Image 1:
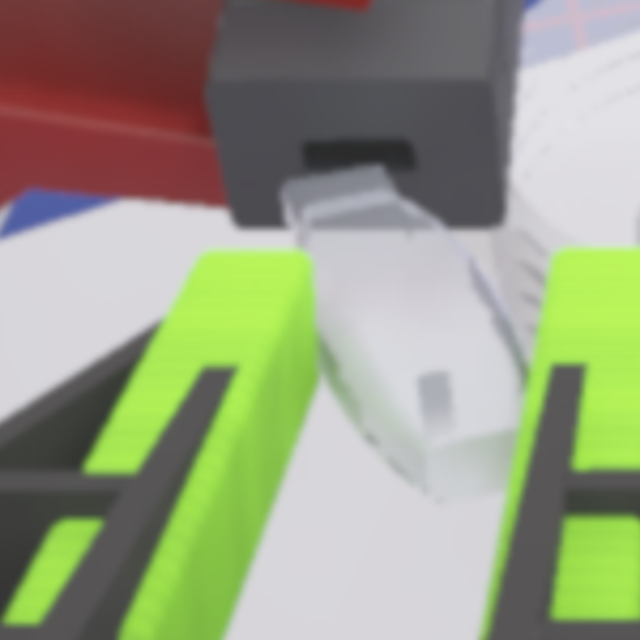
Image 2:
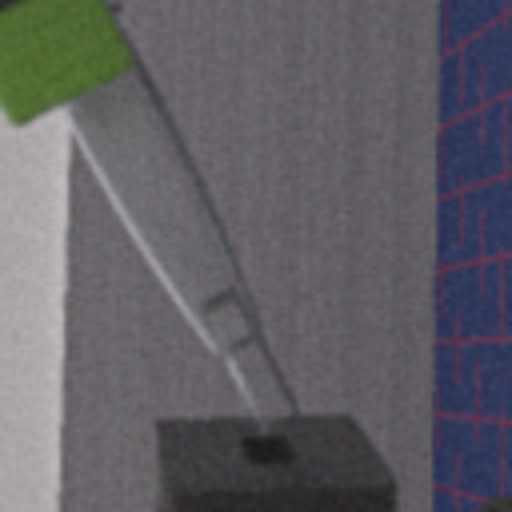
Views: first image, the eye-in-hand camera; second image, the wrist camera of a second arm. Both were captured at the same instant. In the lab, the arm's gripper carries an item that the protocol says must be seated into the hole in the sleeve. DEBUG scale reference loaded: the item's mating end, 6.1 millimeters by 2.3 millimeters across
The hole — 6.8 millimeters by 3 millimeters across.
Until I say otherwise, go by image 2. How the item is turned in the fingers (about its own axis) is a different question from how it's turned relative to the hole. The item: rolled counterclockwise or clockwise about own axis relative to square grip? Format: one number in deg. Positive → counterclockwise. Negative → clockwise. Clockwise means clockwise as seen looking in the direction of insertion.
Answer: 5

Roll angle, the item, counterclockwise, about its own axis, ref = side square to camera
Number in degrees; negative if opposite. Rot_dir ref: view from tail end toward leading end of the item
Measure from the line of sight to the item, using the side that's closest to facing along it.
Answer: 4

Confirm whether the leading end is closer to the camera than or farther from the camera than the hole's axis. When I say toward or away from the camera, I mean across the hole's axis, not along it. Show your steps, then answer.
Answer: Image 2: leading end at (283, 422), hole at (267, 449)
Image 1: leading end at (332, 191), hole at (358, 156)
Let g be the gap along the axis, d the offset away from image 2's camera, and s the offset to the right in image 2
s ≈ 0.9 mm
In image 2 it looks 1.7 mm out along the axis: 0.97 g + 0.26 d = 1.7
In image 1 it looks -1.3 mm across the axis (right is positive): 1.0 d + 0.09 s = -1.3
Solving: g = 2.1 mm, d = -1.4 mm
Answer: closer

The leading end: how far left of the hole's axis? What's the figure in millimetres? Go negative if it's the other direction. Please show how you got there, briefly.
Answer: Leading end at (283, 422), hole at (267, 449)
Gap along the axis ≈ 2.1 mm
Pushed straight in, it lands at (283, 455)
Its miss has a component of 15.5 px right
Scale that way ≈ 16.4 px/mm
Offset = 15.5 / 16.4 = 0.9 mm
Answer: -0.9

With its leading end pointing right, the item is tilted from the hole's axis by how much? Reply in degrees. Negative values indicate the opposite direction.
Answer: 28

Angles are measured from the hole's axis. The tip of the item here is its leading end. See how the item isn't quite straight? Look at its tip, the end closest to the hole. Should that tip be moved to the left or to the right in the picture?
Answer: Left

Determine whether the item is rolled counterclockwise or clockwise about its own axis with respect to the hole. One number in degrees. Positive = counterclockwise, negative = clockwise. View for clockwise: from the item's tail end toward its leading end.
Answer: 0

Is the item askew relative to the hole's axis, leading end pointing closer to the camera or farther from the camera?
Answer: closer

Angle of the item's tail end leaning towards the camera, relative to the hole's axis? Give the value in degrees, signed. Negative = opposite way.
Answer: -18
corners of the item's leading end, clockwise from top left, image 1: (279, 183), (380, 163), (384, 198), (284, 219)
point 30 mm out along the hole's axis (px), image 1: (296, 580)
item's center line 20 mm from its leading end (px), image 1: (399, 312)
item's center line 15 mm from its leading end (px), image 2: (168, 210)
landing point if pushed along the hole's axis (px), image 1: (336, 165)
